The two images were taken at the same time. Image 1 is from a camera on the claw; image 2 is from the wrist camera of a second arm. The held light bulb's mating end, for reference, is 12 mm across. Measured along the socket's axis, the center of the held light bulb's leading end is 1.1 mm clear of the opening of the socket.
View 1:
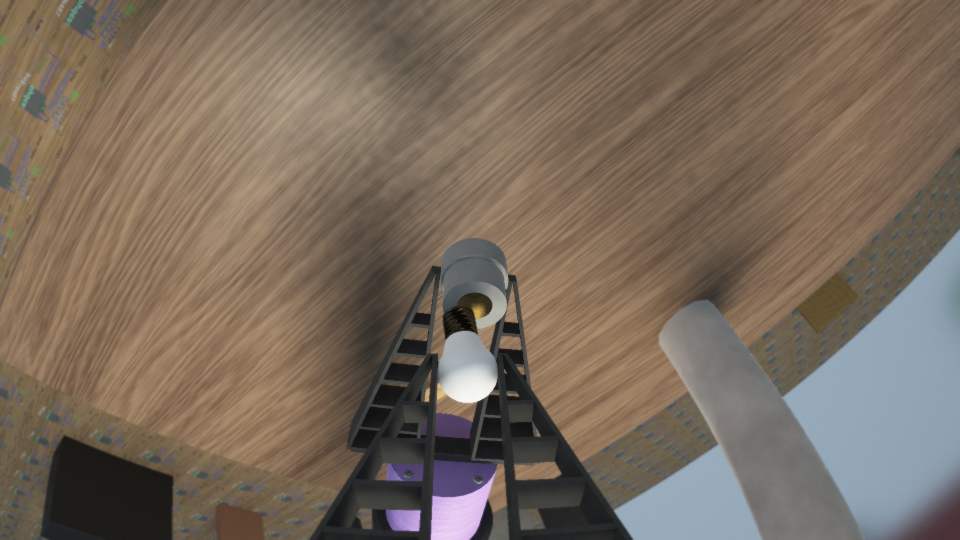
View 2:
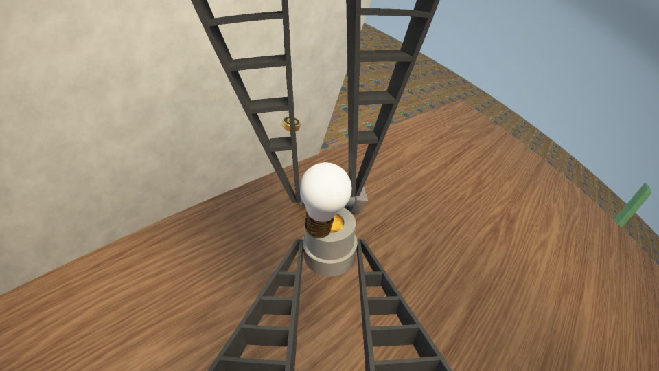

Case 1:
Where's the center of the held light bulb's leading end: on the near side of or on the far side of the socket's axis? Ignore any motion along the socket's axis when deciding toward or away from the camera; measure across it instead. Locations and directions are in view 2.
near side
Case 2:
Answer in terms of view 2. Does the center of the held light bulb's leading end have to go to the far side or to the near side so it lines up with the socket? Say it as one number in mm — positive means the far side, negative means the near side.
4.4
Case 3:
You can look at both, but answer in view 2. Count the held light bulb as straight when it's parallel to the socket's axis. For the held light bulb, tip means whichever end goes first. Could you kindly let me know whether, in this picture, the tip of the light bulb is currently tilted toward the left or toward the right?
The tip is tilted toward the left.
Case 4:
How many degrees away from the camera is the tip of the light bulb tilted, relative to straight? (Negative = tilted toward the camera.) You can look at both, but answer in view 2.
5.1°
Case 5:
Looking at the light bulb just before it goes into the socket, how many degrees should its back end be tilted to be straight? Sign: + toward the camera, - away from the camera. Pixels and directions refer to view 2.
-5.1°
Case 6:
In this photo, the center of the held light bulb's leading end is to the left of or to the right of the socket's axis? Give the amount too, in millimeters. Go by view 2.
5.5 mm left
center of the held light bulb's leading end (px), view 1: (458,315)
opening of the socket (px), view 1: (474,306)
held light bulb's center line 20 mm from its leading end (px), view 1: (465,360)
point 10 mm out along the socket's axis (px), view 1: (475,325)
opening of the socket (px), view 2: (330,222)
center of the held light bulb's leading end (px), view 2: (317,227)
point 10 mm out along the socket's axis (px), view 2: (330,206)
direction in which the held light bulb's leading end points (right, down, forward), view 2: [-0.14, 0.69, 0.70]
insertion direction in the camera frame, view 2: [0.00, 0.76, 0.65]
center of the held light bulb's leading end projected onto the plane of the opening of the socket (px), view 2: (317,229)
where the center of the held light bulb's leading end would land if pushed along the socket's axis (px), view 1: (458,313)
